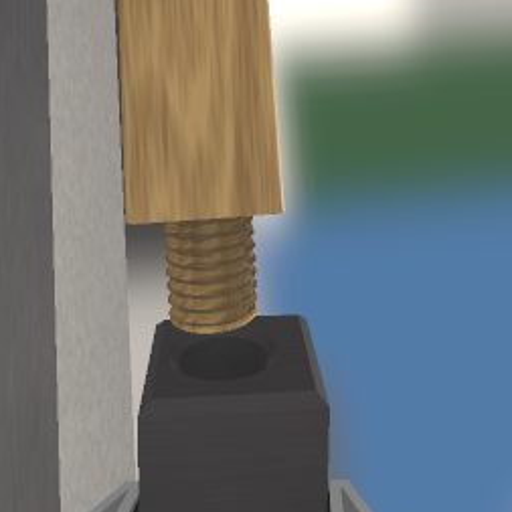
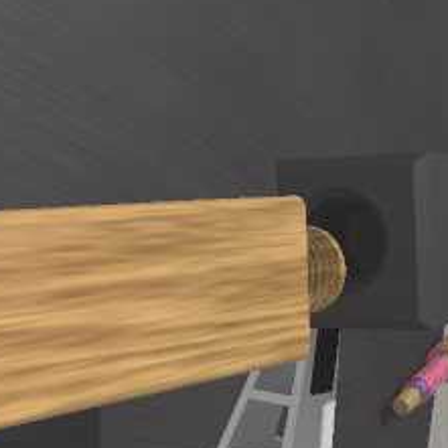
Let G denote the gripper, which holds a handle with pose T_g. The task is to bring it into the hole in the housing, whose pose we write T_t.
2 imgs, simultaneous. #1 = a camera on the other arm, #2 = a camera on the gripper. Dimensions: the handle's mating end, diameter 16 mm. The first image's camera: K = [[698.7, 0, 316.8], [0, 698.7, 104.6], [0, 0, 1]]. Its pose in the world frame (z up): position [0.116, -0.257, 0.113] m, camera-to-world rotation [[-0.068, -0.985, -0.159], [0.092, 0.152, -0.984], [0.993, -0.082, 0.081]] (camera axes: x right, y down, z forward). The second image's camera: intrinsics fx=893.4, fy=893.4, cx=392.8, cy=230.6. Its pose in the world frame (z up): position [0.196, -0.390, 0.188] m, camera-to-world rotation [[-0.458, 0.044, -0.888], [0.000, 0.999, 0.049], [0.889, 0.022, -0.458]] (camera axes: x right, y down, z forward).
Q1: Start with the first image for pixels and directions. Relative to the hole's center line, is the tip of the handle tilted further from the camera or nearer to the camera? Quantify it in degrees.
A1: nearer, 1°

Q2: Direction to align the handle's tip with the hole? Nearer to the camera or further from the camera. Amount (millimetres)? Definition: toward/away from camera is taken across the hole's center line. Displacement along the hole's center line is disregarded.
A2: further, 4.3 mm

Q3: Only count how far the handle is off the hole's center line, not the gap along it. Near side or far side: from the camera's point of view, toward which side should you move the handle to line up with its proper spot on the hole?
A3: Far side

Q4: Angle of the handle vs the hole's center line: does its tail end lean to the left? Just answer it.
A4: yes
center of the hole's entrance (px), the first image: [223, 351]
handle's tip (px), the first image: [214, 315]
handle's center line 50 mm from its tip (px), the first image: [198, 33]
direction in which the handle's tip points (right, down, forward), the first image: [0.03, 0.99, 0.14]
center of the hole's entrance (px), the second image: [338, 241]
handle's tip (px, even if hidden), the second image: [308, 268]
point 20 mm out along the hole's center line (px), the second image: [287, 248]
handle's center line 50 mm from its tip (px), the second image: [111, 294]
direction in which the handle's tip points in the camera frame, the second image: [0.42, -0.03, 0.91]
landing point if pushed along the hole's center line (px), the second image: [331, 264]
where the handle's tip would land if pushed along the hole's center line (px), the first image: [214, 363]

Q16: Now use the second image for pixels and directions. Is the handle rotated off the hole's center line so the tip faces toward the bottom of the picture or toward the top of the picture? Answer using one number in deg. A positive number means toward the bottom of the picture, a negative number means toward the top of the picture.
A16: 1

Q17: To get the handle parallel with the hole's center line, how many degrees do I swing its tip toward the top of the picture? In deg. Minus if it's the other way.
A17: 1
